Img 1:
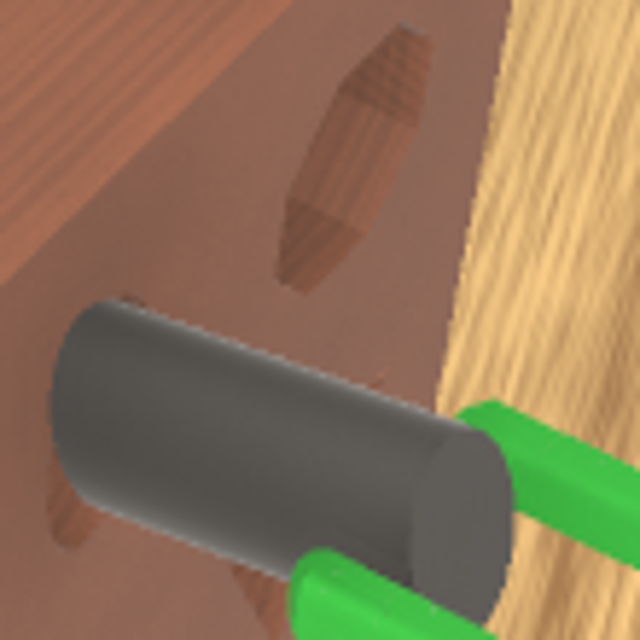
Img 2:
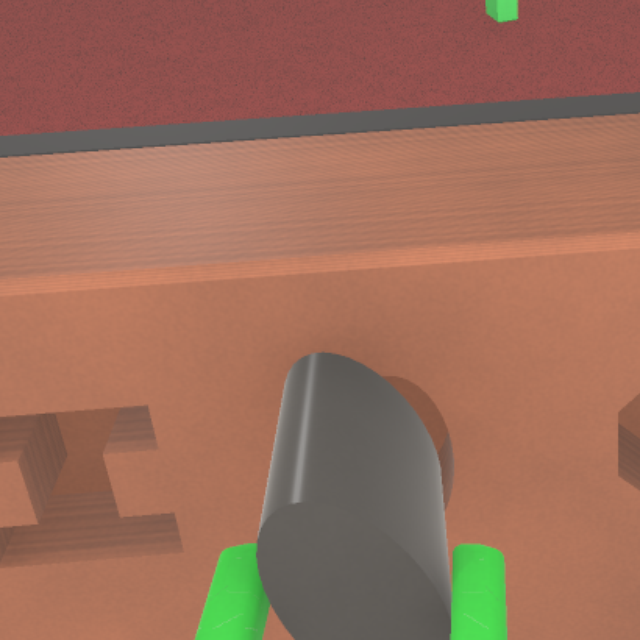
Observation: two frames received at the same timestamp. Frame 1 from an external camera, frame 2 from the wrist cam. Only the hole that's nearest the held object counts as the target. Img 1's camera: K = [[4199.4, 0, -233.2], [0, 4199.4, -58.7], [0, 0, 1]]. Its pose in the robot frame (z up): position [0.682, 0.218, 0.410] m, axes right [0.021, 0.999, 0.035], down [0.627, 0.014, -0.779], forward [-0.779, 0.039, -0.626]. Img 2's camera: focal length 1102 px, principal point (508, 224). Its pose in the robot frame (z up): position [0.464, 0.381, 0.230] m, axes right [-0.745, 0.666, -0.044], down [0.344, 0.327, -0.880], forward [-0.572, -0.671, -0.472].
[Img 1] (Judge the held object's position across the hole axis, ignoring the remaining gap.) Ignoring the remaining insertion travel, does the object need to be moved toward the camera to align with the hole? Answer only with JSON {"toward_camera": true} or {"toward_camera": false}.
{"toward_camera": false}
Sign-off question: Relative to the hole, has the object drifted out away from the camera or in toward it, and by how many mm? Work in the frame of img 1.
In toward the camera, 8.3 mm
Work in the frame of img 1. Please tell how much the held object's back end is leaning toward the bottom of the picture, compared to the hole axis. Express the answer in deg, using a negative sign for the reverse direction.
-6.8
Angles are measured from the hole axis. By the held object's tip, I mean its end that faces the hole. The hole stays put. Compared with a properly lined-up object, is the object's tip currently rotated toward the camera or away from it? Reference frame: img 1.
The tip is rotated 4.4° away from the camera.
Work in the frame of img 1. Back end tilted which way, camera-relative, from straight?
Toward the camera.
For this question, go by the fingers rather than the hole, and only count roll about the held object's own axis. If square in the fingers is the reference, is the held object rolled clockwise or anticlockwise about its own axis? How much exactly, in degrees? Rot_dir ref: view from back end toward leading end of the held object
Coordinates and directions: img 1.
Anticlockwise, 32.3 deg
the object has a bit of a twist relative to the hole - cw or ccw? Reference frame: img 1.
ccw
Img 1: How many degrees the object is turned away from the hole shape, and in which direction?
27.6° counterclockwise
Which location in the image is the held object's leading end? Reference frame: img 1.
(111, 407)
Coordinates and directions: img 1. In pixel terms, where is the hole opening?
(99, 424)
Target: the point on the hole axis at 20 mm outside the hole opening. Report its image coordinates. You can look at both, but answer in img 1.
(275, 517)
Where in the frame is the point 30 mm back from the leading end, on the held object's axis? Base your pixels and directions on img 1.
(393, 511)
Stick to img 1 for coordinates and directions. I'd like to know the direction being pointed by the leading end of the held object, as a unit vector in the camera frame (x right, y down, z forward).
[-0.82, -0.27, 0.50]
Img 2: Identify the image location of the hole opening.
(396, 462)
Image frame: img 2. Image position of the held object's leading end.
(364, 439)
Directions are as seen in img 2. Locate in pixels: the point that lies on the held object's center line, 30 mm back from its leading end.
(360, 567)
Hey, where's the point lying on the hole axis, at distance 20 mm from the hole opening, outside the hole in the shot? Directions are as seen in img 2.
(393, 557)
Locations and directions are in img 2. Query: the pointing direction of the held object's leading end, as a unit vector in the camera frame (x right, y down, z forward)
[-0.11, -0.34, 0.93]
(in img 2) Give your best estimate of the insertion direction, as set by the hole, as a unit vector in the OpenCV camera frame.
[-0.07, -0.47, 0.88]
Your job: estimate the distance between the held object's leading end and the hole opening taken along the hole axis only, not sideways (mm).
3.2 mm
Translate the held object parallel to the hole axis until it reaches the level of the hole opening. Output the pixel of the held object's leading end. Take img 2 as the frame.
(365, 426)
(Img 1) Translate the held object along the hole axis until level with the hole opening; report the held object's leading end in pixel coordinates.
(83, 392)
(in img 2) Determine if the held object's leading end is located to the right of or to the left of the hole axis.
Left
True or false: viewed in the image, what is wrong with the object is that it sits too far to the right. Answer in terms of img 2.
False
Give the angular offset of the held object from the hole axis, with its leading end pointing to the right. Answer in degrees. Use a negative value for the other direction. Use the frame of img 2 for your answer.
-1.2
